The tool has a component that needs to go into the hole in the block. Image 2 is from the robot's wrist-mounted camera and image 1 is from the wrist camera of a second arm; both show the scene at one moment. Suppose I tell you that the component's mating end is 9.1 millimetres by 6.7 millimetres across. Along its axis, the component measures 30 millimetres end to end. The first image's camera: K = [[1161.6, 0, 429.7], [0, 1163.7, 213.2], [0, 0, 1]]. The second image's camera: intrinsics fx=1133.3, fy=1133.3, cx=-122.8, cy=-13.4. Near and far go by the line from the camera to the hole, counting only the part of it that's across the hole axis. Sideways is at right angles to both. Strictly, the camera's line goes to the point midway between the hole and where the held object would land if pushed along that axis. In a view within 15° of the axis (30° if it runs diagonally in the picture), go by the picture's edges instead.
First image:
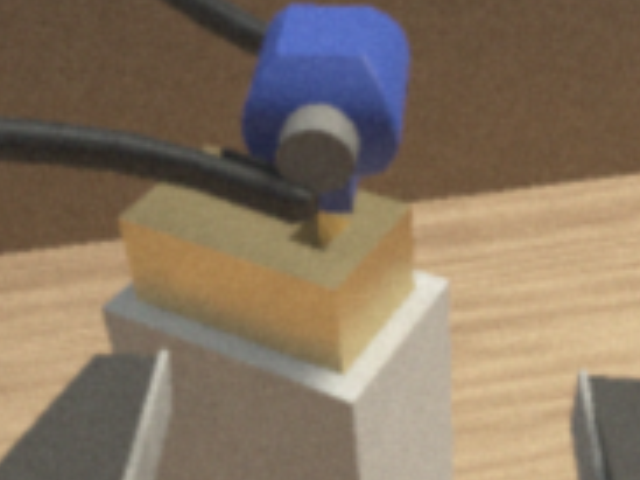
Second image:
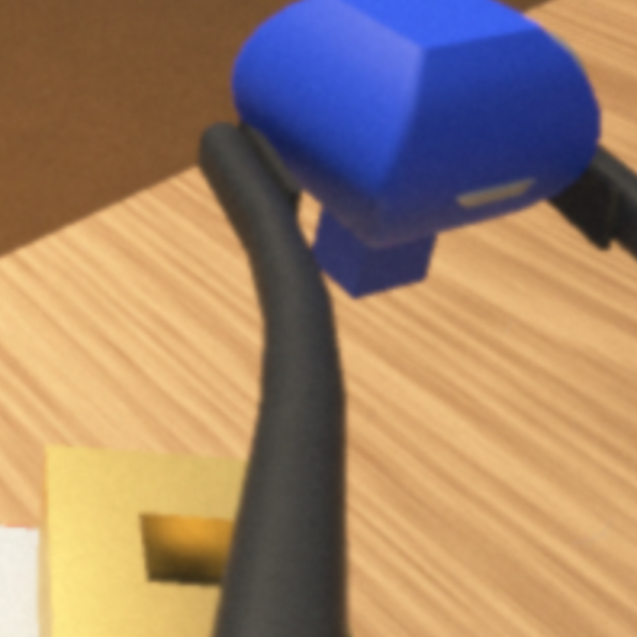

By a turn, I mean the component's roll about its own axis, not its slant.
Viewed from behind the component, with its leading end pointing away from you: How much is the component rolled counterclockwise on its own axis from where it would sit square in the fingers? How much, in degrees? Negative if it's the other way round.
20
